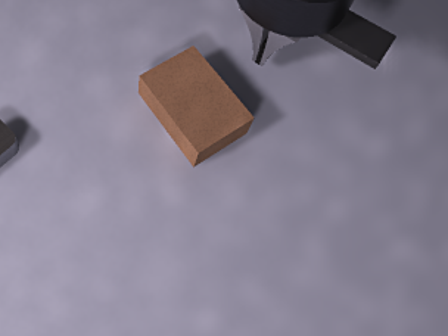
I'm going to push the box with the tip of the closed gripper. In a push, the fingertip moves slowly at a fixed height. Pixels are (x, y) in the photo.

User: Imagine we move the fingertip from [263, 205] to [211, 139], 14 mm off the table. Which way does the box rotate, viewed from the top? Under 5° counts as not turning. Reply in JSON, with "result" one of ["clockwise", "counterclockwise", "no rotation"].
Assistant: {"result": "no rotation"}
